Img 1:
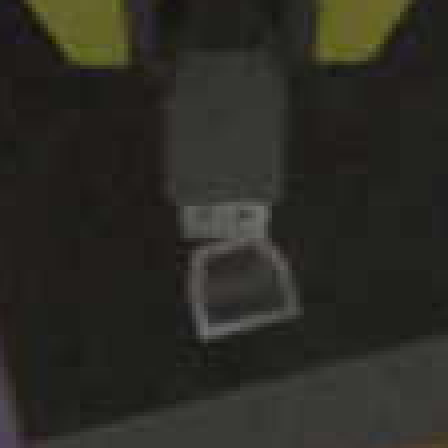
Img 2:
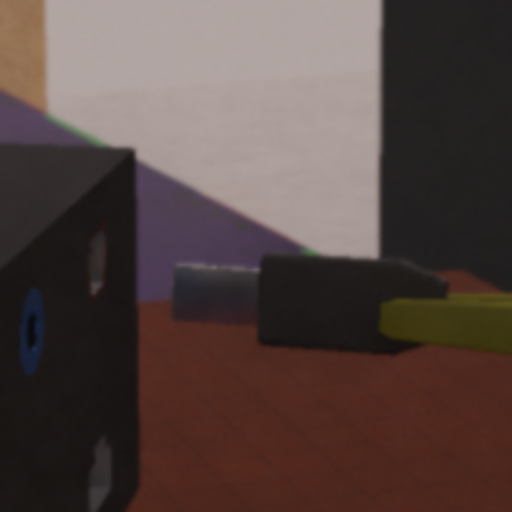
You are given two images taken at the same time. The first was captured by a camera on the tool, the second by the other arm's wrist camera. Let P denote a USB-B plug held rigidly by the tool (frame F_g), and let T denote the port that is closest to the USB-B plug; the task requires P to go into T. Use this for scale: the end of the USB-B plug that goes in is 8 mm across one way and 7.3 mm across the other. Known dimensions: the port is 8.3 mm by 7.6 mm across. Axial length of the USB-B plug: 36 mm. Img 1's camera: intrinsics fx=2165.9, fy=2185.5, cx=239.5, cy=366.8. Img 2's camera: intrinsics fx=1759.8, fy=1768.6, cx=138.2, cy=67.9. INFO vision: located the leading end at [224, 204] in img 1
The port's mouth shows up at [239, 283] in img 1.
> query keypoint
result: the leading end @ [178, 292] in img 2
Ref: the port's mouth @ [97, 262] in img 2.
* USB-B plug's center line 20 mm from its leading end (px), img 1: [222, 105]
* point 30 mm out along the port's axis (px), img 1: [225, 150]
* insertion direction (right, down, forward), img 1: [0.04, 0.35, 0.94]
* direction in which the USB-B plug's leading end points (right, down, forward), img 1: [0.00, 0.36, 0.93]
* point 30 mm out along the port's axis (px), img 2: [316, 272]
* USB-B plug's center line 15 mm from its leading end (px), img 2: [287, 299]
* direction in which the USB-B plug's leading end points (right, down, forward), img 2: [-0.97, -0.03, 0.26]
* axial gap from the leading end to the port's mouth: 11.3 mm
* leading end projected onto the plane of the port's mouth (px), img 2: [97, 287]
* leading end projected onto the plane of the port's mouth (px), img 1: [229, 251]
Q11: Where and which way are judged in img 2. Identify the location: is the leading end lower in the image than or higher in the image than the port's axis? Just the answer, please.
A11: lower
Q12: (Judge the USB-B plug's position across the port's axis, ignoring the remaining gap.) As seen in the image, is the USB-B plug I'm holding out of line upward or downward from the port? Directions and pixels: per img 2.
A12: downward
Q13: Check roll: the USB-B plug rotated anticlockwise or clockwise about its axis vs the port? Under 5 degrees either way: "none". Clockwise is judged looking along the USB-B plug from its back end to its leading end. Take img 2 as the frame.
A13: clockwise
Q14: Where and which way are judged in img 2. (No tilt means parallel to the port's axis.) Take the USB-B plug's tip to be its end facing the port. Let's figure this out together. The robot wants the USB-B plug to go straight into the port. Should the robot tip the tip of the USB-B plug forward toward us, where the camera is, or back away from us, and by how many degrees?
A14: Forward toward us, 2.3 degrees.
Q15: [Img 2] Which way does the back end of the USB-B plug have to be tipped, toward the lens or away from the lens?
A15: Away from the lens
